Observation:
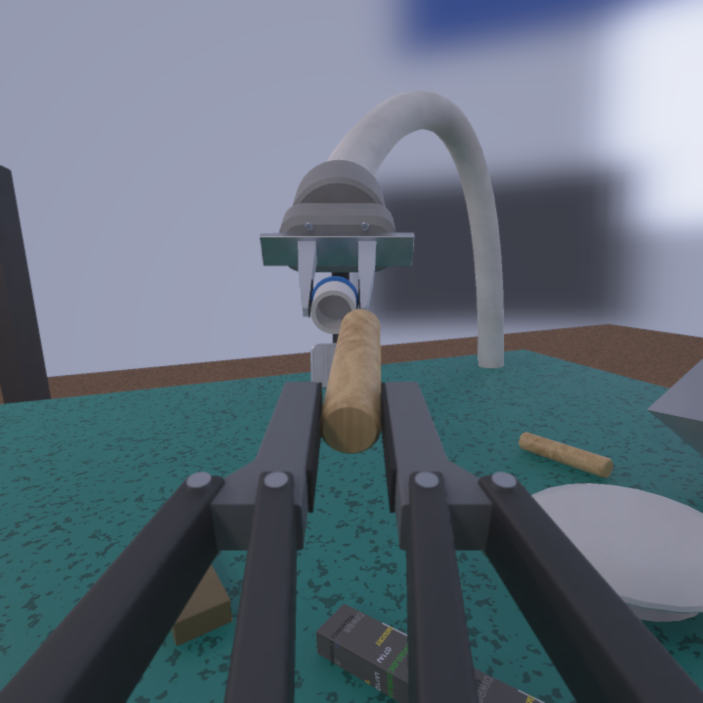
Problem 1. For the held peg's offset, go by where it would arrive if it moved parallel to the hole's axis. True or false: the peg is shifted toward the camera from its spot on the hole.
True
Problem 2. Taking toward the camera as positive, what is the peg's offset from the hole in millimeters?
1.8 mm
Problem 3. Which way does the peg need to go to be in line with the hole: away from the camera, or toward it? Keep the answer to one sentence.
It needs to go away from the camera.
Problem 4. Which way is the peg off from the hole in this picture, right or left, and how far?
Right, 12.4 mm
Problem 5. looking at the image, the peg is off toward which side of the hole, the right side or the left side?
the right side
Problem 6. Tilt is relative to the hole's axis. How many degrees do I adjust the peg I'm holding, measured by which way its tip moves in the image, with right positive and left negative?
-3°
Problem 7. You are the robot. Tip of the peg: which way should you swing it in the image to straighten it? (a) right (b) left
b
